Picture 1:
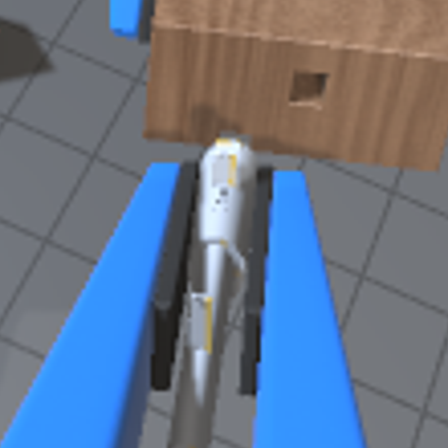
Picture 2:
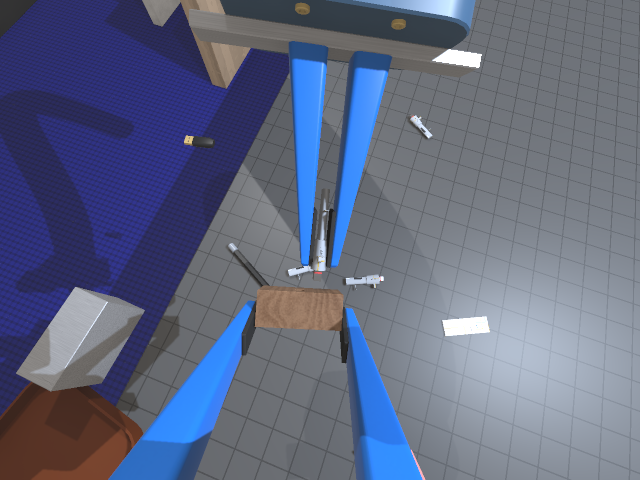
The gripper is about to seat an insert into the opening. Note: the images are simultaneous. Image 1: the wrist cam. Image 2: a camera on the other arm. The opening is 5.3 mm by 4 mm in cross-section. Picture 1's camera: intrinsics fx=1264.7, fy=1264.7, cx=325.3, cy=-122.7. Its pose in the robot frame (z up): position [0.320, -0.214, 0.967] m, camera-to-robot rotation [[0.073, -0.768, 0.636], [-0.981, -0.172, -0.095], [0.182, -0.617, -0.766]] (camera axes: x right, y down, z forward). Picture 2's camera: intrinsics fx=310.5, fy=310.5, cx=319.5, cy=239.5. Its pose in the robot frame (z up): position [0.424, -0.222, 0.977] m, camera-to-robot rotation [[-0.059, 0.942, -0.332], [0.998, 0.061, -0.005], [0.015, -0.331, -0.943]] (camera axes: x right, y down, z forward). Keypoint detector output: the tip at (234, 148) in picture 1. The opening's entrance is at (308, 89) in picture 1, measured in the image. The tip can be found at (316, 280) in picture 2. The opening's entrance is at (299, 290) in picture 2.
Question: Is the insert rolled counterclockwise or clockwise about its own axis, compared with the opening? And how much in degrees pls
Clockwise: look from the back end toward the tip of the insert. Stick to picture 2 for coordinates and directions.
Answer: Hard to tell from this view: probably between 19° clockwise and 13° counterclockwise. I'd look again from closer, or from another side.
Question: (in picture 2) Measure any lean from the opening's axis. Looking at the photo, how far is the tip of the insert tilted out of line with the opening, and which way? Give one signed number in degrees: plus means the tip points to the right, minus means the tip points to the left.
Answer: -2°
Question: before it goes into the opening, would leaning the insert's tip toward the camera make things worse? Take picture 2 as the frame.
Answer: no
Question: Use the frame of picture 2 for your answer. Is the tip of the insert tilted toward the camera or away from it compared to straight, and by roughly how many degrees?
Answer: Away from the camera, 5°
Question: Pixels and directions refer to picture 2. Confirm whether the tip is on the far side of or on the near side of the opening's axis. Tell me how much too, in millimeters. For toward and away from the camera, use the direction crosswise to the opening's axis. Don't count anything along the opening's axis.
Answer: Far side, 7 mm
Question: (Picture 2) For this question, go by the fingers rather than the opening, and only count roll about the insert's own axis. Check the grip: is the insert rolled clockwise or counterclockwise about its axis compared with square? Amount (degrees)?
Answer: Hard to tell from this view: somewhere between 16° clockwise and 16° counterclockwise. I'd look again from closer, or from another side.
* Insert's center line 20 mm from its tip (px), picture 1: (215, 272)
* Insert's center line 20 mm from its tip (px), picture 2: (320, 239)
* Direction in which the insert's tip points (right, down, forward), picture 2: [-0.10, 0.99, 0.03]
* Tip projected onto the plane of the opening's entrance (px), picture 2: (316, 289)
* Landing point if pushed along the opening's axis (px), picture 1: (237, 121)
